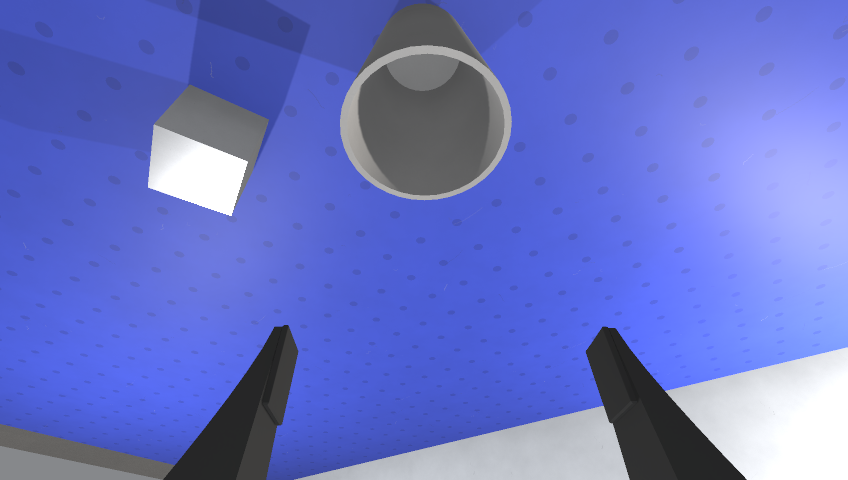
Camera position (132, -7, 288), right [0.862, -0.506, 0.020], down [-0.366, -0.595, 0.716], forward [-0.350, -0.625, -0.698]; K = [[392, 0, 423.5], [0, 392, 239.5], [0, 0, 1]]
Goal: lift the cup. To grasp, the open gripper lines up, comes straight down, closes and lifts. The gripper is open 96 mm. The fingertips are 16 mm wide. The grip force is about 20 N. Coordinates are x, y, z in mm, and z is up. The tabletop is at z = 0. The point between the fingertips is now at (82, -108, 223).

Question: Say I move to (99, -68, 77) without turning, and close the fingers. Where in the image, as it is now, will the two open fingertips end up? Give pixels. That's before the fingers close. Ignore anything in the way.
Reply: (323, 31) and (515, 38)

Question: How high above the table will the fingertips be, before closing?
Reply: 77 mm

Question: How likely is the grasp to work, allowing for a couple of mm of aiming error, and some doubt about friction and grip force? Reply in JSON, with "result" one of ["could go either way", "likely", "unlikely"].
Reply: {"result": "unlikely"}
